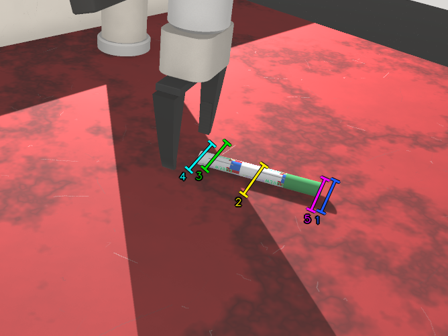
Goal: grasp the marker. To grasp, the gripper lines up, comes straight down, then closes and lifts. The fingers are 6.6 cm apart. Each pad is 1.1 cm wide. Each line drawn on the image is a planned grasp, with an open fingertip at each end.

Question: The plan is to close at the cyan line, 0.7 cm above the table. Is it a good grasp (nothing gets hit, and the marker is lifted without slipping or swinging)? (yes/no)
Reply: yes
